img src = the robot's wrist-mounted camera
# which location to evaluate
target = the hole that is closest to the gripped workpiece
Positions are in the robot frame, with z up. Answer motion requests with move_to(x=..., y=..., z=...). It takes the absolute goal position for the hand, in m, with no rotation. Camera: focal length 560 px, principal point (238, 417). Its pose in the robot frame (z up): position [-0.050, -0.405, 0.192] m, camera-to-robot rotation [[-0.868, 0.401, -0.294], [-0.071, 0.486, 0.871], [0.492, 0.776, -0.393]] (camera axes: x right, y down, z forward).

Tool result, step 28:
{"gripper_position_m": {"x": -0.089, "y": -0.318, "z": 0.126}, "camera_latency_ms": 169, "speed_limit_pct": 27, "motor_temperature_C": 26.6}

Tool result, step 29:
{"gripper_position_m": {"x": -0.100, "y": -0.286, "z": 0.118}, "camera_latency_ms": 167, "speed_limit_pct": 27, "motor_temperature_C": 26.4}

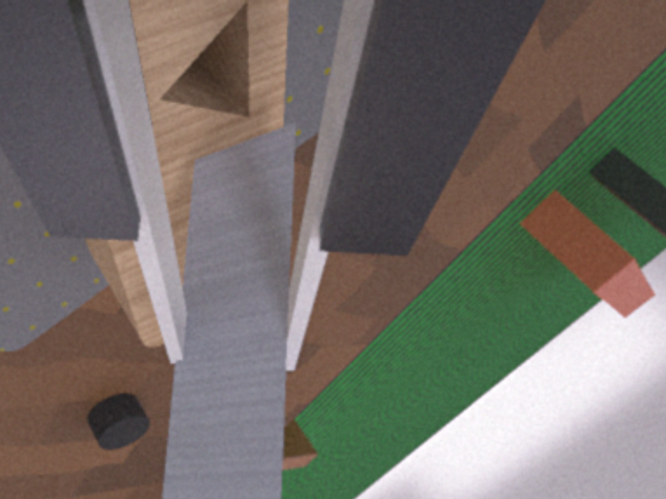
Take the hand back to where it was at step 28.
move_to(x=-0.089, y=-0.318, z=0.126)
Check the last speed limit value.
27%
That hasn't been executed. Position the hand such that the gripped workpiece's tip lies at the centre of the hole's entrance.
move_to(x=-0.097, y=-0.301, z=0.099)
